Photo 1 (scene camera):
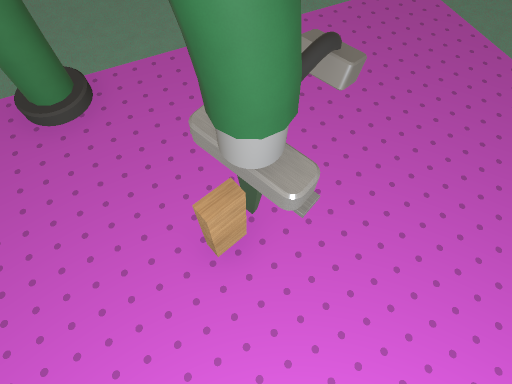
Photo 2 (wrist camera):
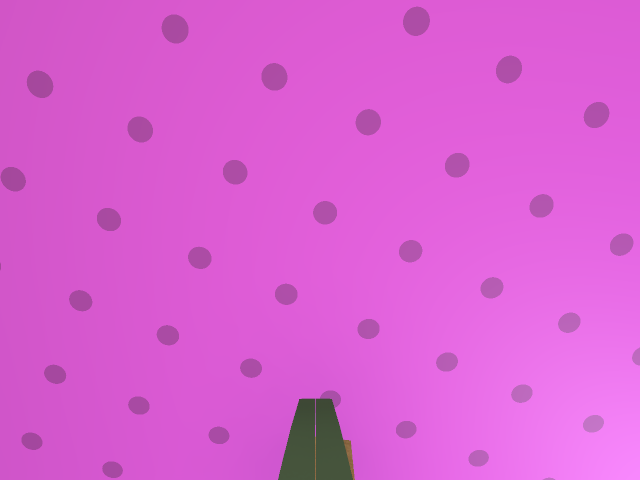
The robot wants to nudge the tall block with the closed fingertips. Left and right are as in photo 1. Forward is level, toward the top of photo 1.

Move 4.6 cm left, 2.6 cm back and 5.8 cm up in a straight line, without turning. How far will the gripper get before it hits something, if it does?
About 1.9 cm
